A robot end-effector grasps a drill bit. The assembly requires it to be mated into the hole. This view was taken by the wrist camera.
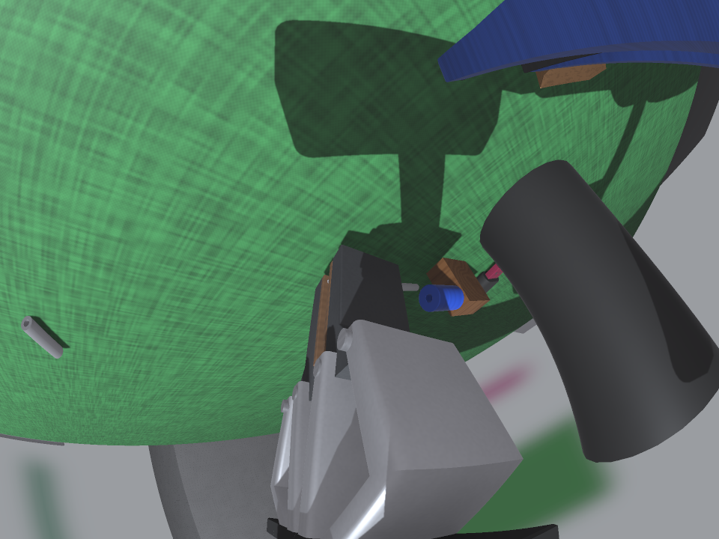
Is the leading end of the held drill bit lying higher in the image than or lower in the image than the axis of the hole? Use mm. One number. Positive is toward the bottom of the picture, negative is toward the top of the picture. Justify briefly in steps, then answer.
Leading end at [416, 287], hole at [428, 298]
Gap along the axis ≈ 1.5 mm
Pushed straight in, it lands at [418, 287]
Its miss has a component of 10.5 px toward the top of the picture
Scale that way ≈ 2.11 px/mm
Offset = 10.5 / 2.11 = 5.0 mm
Answer: -5.0

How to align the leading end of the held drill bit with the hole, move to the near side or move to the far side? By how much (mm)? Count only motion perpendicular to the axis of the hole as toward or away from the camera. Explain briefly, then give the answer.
Leading end at [416, 287], hole at [428, 298]
Gap along the axis ≈ 1.5 mm
Pushed straight in, it lands at [418, 287]
Its miss has a component of 10.7 px to the far side
Scale that way ≈ 1.66 px/mm
Offset = 10.7 / 1.66 = 6.4 mm
Answer: 6.4 mm to the near side

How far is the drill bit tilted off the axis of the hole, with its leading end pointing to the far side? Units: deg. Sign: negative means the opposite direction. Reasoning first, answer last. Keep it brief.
If it were straight, the drill bit would be seen about 39° from end-on
It's seen about 29° from end-on
Its tail end leans 39 - 29 = 10° to the near side, so its leading end points to the far side
Answer: +10

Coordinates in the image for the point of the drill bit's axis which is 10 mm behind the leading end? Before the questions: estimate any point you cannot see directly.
[405, 286]

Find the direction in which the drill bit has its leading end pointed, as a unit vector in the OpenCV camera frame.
[0.64, 0.07, 0.76]

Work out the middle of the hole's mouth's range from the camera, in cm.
14.1 cm

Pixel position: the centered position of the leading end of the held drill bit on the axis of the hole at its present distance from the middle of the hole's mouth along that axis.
[426, 298]

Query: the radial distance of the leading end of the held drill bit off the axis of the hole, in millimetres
8.2

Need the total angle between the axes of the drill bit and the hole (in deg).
10
